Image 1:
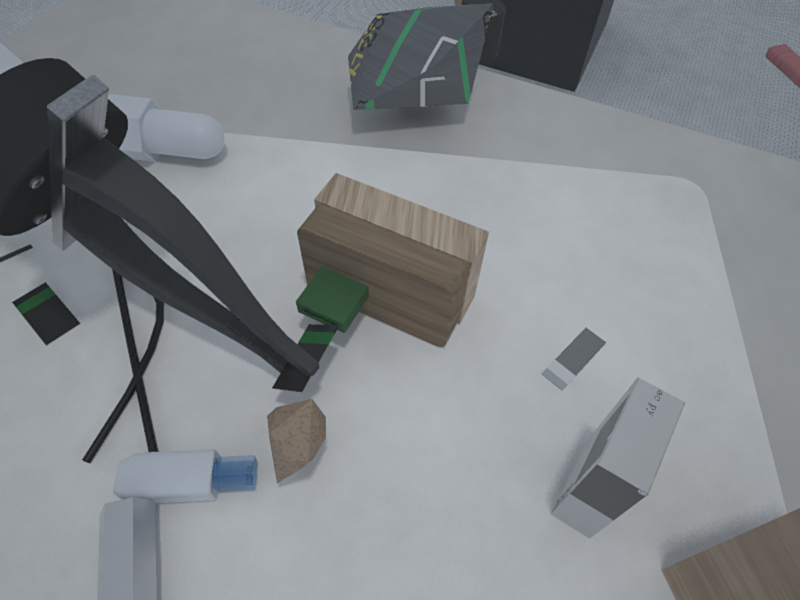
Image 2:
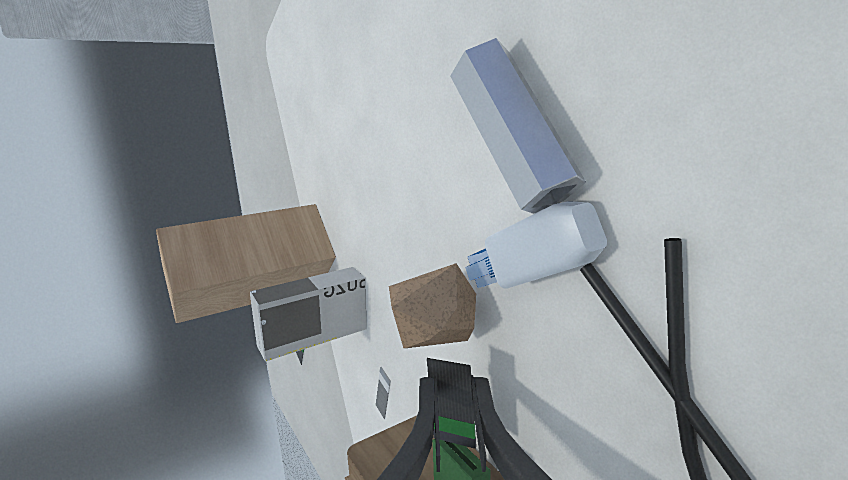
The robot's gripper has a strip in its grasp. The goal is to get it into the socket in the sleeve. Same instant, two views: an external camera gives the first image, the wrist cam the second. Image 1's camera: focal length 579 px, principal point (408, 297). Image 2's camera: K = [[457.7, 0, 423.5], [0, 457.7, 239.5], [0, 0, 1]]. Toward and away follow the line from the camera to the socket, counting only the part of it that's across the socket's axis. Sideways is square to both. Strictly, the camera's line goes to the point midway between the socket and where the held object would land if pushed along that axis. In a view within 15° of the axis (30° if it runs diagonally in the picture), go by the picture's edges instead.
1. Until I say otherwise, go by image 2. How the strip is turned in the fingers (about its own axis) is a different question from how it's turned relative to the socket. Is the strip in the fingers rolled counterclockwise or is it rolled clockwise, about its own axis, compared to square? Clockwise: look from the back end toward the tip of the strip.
Clockwise

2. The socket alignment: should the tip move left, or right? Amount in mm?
2 mm right

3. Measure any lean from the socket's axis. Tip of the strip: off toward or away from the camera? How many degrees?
Toward, 4°

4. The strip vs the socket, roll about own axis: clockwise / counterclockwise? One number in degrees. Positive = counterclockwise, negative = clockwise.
30

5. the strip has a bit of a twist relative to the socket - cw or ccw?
ccw

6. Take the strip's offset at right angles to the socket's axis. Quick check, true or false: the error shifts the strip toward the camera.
False

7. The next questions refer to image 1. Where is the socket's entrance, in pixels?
(319, 318)

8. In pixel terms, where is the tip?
(323, 325)

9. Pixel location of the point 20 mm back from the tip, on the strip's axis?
(301, 363)

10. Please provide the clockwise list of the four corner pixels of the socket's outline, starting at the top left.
(302, 308), (337, 324), (337, 327), (302, 311)

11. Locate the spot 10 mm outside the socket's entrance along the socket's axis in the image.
(307, 335)

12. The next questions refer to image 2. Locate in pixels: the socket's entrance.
(460, 453)

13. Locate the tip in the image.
(454, 442)

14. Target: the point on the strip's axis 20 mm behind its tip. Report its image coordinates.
(450, 394)

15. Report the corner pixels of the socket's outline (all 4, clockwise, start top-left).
(444, 440), (448, 438), (477, 467), (473, 469)

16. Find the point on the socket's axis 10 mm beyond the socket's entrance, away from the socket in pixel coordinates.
(459, 430)

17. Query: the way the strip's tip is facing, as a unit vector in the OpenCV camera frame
[0.08, 0.97, 0.23]

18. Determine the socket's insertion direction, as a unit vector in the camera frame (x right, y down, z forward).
[0.03, 0.95, 0.30]

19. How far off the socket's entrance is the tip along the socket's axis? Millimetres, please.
2 mm

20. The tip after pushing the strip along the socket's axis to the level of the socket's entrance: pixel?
(454, 447)

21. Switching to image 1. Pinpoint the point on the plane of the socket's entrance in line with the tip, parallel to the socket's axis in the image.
(326, 321)
